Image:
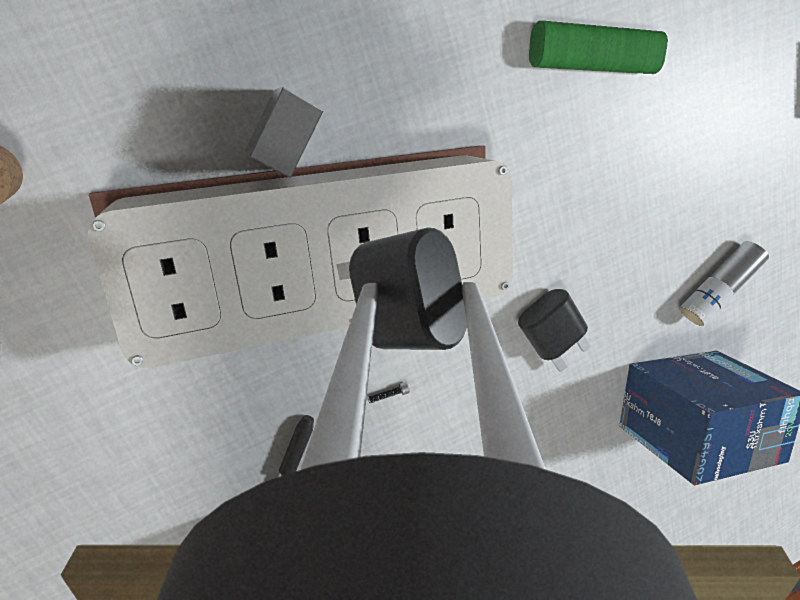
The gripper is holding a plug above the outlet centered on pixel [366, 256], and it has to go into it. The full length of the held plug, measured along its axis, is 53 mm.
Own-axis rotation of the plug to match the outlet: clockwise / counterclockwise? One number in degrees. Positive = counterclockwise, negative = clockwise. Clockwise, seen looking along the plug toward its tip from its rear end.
1

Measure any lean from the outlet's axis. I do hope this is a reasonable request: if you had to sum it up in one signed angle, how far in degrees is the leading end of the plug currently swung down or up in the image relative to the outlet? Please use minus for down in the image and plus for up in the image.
-18°

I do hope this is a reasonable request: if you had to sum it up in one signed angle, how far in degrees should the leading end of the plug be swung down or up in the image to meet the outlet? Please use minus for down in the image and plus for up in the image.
+18°

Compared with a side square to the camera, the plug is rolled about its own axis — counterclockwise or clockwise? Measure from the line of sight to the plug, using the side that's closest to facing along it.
Counterclockwise

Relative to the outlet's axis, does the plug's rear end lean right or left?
Right

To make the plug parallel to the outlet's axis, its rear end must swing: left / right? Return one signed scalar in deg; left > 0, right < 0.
24
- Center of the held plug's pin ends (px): (347, 298)
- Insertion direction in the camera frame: [-0.32, -0.30, 0.90]
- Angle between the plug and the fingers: 55 degrees
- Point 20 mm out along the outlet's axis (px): (376, 266)
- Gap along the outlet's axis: 61 mm
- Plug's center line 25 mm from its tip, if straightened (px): (363, 321)
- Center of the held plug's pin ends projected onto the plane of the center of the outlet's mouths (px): (320, 259)
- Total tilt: 31 degrees
